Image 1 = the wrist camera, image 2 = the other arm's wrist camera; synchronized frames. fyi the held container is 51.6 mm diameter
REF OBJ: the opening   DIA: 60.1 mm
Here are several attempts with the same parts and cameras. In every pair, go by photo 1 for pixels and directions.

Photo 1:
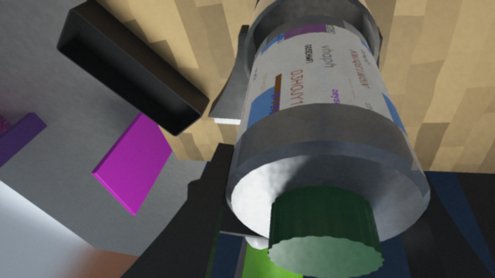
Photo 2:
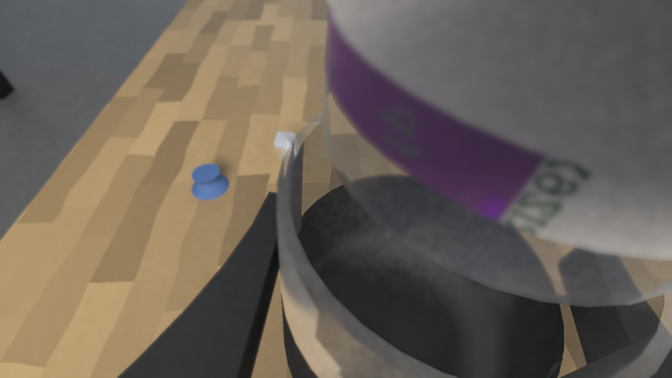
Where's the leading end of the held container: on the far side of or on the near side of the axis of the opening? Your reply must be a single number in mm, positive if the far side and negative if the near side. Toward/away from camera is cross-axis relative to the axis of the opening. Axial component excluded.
-0.2
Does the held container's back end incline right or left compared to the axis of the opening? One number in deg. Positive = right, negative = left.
0.1
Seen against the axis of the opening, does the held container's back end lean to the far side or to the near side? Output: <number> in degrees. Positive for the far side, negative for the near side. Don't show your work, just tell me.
-0.4
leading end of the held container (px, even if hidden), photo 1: [308, 71]
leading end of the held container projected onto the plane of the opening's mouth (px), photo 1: [308, 60]
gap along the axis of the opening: 10.4 mm

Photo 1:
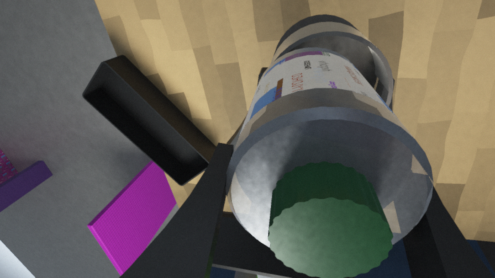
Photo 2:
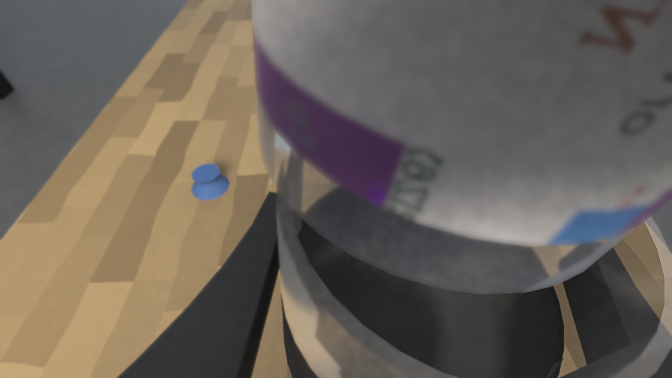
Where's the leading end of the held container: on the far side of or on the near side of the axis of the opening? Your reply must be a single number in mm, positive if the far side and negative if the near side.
-2.8
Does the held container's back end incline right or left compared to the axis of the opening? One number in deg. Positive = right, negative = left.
1.9
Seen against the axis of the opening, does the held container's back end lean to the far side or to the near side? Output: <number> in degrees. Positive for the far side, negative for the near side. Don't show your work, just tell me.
-1.9
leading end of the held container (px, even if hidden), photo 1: [307, 100]
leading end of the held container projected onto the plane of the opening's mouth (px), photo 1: [307, 94]
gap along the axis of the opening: 7.5 mm

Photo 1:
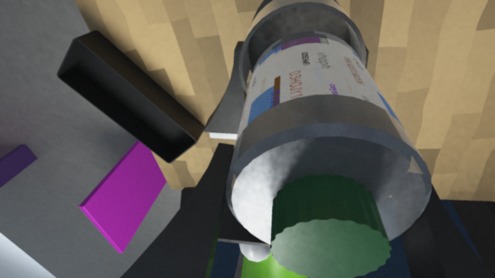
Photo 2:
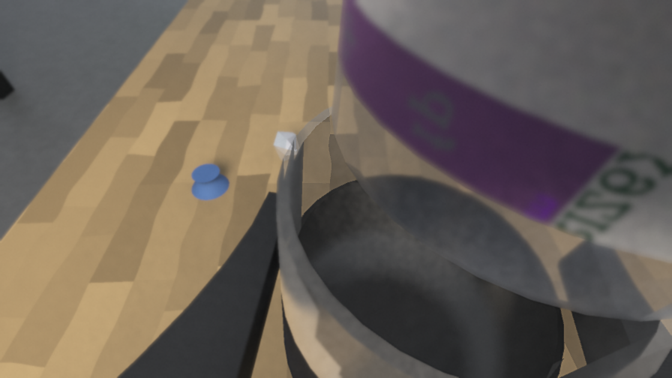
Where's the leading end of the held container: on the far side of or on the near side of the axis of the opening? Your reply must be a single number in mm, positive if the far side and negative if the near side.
2.3
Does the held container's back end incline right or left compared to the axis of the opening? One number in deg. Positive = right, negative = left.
0.2
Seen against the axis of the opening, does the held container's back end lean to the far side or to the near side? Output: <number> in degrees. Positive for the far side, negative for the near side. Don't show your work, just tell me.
-0.2
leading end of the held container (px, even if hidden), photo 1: [304, 85]
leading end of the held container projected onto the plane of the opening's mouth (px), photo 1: [302, 73]
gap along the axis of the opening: 13.4 mm
